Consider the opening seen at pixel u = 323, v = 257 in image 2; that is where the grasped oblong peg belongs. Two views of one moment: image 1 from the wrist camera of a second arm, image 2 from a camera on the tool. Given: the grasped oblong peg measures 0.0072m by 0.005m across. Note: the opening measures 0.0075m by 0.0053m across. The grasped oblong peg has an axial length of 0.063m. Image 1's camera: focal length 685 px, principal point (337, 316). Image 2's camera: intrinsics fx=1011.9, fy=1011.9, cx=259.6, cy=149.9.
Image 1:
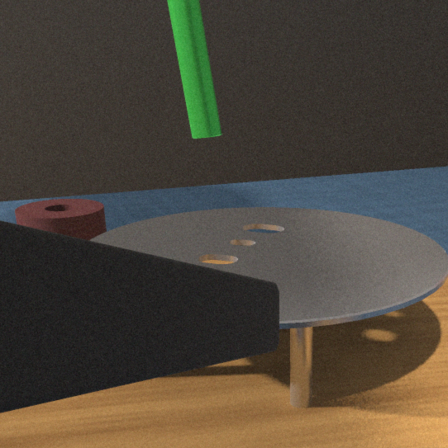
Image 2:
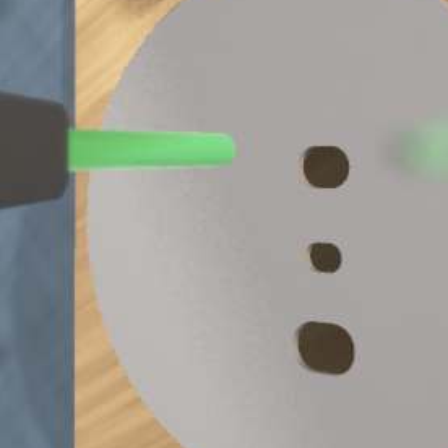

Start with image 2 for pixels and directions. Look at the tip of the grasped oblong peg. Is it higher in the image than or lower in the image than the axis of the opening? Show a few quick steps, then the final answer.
Tip at (214, 149), opening at (323, 257)
Gap along the axis ≈ 31.1 mm
Pushed straight in, it lands at (322, 150)
Its miss has a component of 106.9 px up in the image
Scale that way ≈ 5.71 px/mm
Offset = 106.9 / 5.71 = 18.7 mm
=> Higher

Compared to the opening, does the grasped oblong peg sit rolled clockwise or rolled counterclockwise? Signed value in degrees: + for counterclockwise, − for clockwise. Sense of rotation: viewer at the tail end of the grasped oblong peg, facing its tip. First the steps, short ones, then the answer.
Across its tip, its midline runs from (214, 166) to (214, 133)
Matched to the opening, that would run from (214, 166) to (214, 133)
So it's rolled about 0°
=> 0

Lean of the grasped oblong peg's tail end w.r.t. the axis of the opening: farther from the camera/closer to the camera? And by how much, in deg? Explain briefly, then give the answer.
If it were straight, the grasped oblong peg would be seen about 37° from end-on
It's seen about 29° from end-on
Its tail end leans 37 - 29 = 8° closer to the camera, so its tip points farther from the camera
=> Closer, 8°

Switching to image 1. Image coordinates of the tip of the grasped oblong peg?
(207, 136)

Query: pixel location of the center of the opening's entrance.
(242, 242)

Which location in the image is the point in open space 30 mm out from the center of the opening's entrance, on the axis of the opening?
(238, 131)

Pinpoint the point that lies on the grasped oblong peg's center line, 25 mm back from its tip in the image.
(187, 21)

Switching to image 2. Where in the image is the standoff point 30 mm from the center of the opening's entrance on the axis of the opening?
(219, 274)

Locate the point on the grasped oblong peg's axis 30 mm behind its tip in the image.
(96, 149)

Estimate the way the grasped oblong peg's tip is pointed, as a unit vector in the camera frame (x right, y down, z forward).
[0.45, 0.00, 0.89]

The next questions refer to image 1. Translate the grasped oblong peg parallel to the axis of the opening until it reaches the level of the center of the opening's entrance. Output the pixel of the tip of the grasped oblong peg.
(213, 262)

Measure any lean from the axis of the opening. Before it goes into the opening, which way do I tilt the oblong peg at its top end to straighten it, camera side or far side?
Camera side
